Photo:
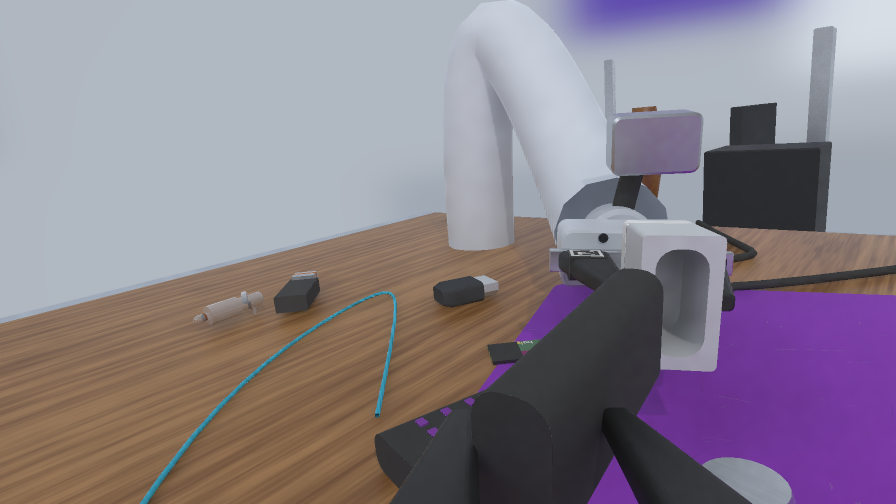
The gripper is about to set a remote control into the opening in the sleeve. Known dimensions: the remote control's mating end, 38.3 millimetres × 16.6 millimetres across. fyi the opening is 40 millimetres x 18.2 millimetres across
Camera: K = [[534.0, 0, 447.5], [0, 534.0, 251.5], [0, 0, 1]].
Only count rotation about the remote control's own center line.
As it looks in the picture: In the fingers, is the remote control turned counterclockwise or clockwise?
Counterclockwise

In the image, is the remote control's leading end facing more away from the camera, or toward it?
Away
